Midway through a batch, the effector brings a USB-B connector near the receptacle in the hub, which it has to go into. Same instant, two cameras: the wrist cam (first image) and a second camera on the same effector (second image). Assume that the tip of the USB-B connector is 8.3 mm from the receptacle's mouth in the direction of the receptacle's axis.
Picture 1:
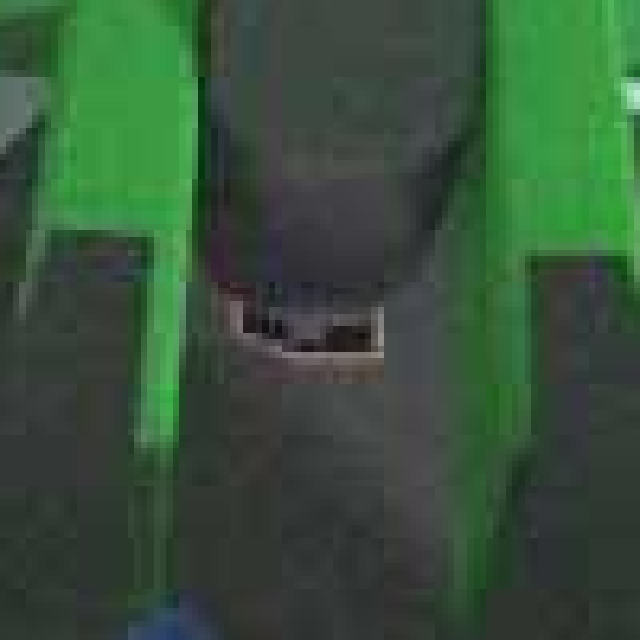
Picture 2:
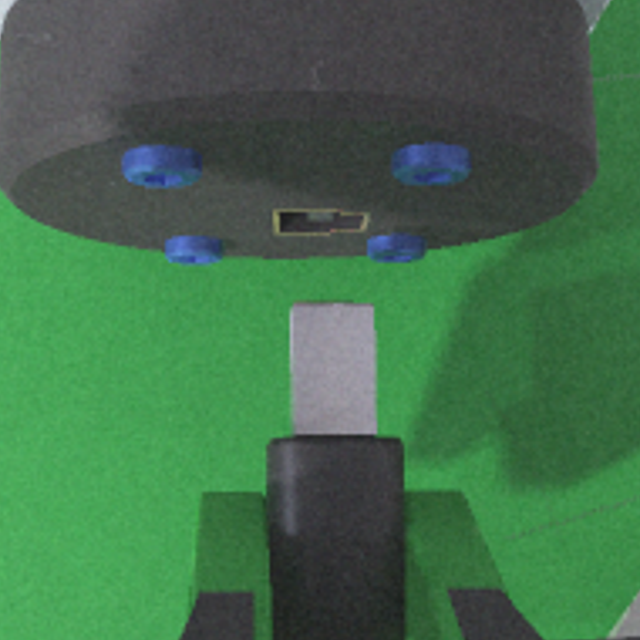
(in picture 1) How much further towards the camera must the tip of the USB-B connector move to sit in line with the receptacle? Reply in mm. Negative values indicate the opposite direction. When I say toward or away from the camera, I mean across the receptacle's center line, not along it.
-1.0
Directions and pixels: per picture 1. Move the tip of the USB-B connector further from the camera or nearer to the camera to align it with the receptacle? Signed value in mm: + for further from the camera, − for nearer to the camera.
+1.0
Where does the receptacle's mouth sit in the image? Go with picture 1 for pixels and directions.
[309, 285]
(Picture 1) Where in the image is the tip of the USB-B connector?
[303, 259]
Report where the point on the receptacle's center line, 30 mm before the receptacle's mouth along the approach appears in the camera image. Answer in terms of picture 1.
[346, 114]
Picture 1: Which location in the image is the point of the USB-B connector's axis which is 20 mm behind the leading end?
[323, 142]
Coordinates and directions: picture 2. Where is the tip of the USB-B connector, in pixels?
[331, 308]
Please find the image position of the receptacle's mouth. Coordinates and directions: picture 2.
[320, 222]
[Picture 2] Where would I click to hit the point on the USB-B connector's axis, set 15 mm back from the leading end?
[333, 472]
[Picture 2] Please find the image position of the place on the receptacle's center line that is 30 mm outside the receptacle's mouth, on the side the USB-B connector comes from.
[323, 546]
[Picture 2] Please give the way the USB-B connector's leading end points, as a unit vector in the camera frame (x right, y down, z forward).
[-0.01, -0.98, 0.17]
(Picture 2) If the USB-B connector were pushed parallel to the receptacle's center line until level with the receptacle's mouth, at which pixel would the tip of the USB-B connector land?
[330, 219]
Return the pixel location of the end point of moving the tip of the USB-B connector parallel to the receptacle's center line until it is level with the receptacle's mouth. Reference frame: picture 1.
[295, 298]
